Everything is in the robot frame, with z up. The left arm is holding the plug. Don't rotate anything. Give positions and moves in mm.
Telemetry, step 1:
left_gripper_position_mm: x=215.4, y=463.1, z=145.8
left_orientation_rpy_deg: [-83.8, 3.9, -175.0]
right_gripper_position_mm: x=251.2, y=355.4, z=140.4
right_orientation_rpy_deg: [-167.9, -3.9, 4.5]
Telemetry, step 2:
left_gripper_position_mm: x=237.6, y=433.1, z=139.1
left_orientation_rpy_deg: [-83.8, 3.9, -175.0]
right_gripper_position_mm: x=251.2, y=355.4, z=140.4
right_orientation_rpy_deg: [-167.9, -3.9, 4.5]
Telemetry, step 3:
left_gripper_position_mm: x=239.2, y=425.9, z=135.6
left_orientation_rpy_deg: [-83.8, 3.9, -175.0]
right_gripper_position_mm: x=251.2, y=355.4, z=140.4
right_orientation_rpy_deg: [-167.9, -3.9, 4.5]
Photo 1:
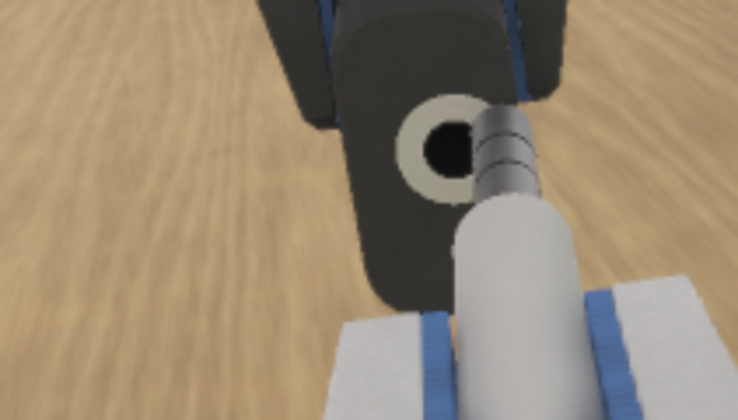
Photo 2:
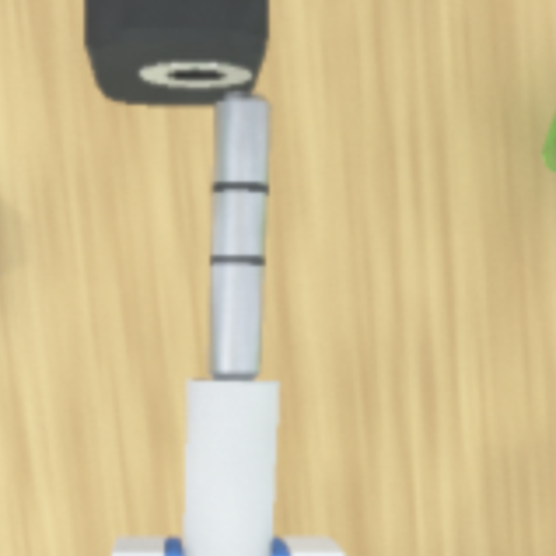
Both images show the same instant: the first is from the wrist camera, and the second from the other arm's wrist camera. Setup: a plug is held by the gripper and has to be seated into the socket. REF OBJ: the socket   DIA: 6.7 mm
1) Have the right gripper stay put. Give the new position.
x=251.2, y=355.4, z=140.4
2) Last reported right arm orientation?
[-167.9, -3.9, 4.5]
